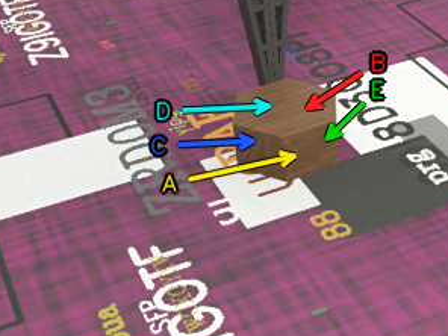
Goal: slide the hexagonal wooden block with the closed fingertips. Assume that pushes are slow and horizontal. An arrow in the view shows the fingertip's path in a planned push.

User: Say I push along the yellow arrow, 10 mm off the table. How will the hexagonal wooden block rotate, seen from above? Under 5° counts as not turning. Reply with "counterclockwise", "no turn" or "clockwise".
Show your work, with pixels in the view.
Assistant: The push goes from (190, 179) to (293, 156).
In the view, it goes mostly right.
The center of mass is at (287, 128). Projected to the push's height, it's at (287, 133).
The push's line passes below the center of mass.
Pushing right, below the center of mass, turns it counterclockwise.
Answer: counterclockwise
